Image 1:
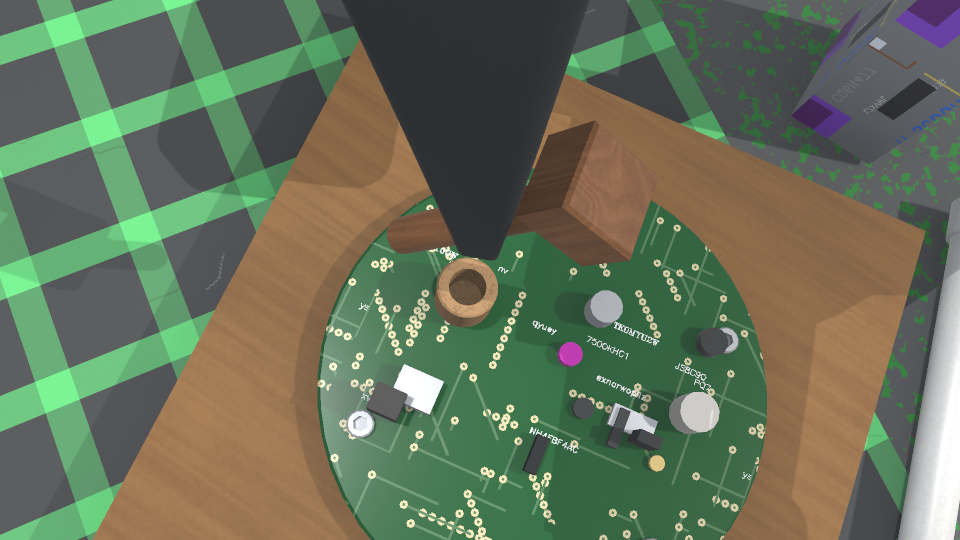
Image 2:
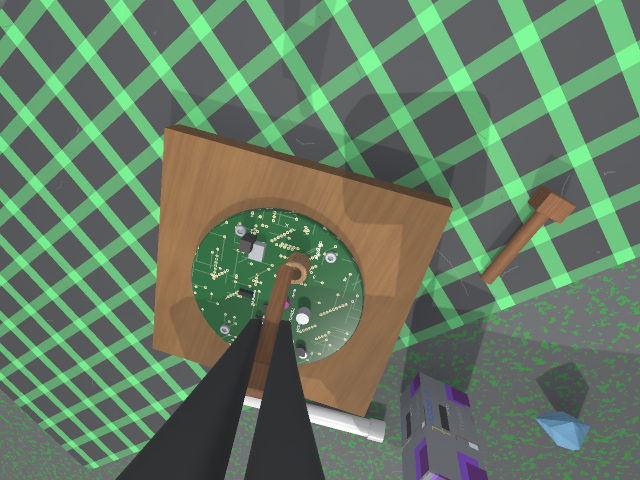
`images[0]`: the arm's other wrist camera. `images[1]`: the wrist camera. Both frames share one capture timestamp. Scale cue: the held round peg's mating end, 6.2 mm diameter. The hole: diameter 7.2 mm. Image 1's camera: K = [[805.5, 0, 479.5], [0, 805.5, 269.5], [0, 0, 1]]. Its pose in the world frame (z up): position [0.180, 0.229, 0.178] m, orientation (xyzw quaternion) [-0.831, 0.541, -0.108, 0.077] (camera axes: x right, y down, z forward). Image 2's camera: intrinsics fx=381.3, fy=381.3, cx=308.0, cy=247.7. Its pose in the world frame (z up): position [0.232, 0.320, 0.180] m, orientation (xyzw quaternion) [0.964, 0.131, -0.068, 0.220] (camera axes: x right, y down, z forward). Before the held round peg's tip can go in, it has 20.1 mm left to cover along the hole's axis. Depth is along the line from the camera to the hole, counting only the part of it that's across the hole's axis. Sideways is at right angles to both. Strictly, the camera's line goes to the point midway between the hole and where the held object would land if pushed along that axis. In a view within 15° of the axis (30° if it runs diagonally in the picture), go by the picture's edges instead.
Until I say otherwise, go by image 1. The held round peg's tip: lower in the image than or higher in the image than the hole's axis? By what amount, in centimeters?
higher, 0.38 cm

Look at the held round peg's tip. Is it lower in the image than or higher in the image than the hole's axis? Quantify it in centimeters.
higher, 0.38 cm

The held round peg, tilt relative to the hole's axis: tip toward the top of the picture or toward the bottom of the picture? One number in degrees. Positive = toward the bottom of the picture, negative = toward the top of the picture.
-7.2

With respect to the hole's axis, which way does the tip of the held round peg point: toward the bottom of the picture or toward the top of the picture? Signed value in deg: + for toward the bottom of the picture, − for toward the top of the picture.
-7.2

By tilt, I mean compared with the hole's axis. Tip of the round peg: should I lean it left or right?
Right.
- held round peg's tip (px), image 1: [403, 235]
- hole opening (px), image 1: [467, 286]
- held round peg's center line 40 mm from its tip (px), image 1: [567, 200]
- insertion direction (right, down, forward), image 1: [-0.10, 0.24, 0.97]
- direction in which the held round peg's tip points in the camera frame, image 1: [-0.59, 0.07, 0.80]
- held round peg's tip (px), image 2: [286, 268]
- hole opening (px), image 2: [294, 273]
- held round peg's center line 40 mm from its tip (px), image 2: [259, 368]
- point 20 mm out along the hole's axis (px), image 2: [283, 296]
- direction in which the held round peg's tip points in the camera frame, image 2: [0.19, -0.82, 0.54]
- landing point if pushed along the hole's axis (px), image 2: [297, 248]
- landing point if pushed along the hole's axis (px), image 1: [402, 265]

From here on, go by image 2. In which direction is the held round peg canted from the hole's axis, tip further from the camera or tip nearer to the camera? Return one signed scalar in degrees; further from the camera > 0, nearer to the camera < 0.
-30.0

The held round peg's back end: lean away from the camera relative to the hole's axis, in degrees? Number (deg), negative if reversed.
30.0
